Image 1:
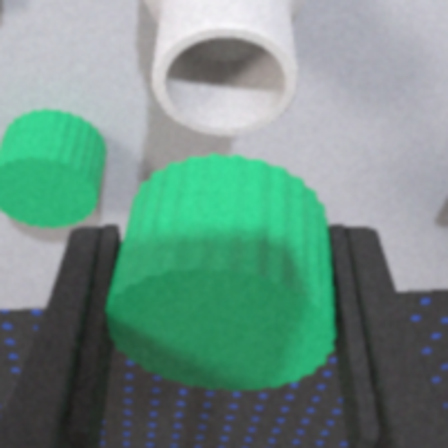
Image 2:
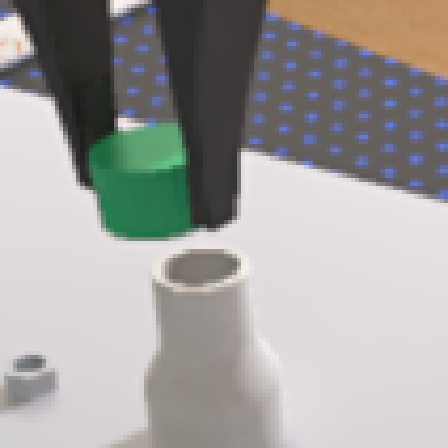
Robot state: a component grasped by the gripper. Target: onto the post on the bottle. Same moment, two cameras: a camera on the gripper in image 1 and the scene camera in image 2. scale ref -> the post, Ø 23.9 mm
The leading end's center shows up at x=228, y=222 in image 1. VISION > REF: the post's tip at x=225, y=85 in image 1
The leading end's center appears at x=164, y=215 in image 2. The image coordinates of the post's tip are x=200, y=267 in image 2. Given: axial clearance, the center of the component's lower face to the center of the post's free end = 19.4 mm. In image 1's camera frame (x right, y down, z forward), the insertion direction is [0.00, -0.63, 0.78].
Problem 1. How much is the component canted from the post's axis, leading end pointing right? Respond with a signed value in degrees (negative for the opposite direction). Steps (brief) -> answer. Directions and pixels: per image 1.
Leading end at x=228, y=222
10 mm back along its center line: x=223, y=281
If it were straight, that would be at x=229, y=282
The difference has a component of 6.0 px left
At about 7.31 px/mm, that's 6.0 / 7.31 = 0.8 mm
Its back end leans asin(0.8 / 10) = 5° that way, so its leading end points right
=> 5
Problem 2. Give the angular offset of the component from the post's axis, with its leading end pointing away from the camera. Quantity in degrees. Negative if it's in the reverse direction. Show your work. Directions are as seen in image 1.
Leading end at x=228, y=222
10 mm back along its center line: x=223, y=281
If it were straight, that would be at x=229, y=282
The difference has a component of 0.5 px closer to the camera
At about 4.12 px/mm, that's 0.5 / 4.12 = 0.1 mm
Its back end leans asin(0.1 / 10) = 1° that way, so its leading end points farther from the camera
=> 1
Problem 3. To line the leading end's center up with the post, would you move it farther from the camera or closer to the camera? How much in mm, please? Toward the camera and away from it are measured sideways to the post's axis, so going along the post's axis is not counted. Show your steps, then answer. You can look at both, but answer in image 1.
Image 1: leading end at x=228, y=222, post at x=225, y=85
Image 2: leading end at x=164, y=215, post at x=200, y=267
Let g be the gap along the axis, d the offset away from image 1's camera, and s the offset to the right in image 1
s ≈ 0.5 mm
In image 1 it looks 20.5 mm out along the axis: 0.65 g + 0.76 d = 20.5
In image 2 it looks 13.3 mm out along the axis: 0.88 g - 0.34 d - 0.34 s = 13.3
Solving: g = 19.3 mm, d = 10.4 mm
=> closer, 10.4 mm
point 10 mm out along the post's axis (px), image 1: x=225, y=128
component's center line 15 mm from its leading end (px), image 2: x=154, y=157
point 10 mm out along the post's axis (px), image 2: x=196, y=231
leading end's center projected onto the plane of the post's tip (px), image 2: x=172, y=285
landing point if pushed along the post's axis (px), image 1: x=228, y=130
